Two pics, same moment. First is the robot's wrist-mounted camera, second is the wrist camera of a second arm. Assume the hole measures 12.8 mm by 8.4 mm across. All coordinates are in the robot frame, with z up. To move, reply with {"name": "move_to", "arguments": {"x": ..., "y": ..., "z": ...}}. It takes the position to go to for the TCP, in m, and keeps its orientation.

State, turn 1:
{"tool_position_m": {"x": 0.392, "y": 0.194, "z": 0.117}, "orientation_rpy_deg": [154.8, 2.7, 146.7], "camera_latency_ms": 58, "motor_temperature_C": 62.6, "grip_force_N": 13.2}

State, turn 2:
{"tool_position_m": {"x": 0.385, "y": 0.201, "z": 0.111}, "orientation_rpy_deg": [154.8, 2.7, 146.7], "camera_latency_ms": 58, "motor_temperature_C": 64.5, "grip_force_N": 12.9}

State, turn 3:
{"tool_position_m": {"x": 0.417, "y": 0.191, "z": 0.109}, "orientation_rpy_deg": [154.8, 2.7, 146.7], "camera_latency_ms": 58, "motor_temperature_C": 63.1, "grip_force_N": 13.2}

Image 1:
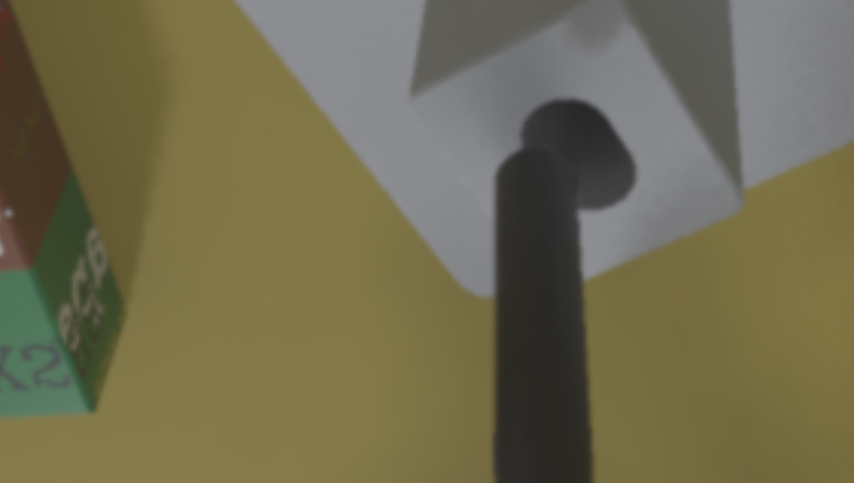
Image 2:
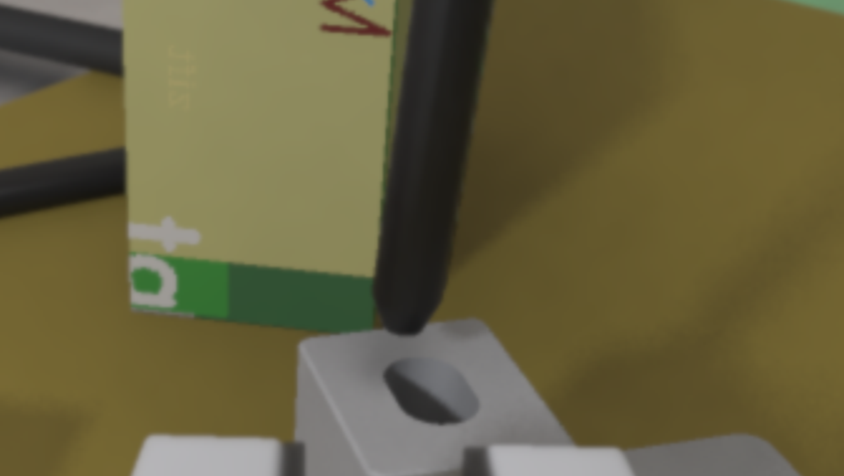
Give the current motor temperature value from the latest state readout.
63.1 C
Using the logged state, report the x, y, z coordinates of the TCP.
{"x": 0.417, "y": 0.191, "z": 0.109}
